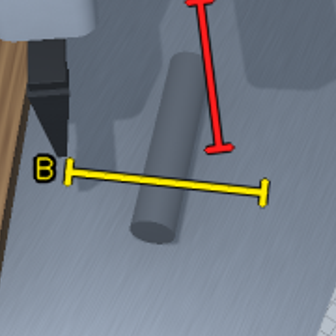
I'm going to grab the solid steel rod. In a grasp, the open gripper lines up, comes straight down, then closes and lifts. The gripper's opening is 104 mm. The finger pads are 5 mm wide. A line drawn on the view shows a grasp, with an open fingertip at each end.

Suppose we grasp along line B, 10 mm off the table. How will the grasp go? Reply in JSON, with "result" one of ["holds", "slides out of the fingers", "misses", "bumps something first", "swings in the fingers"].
{"result": "holds"}
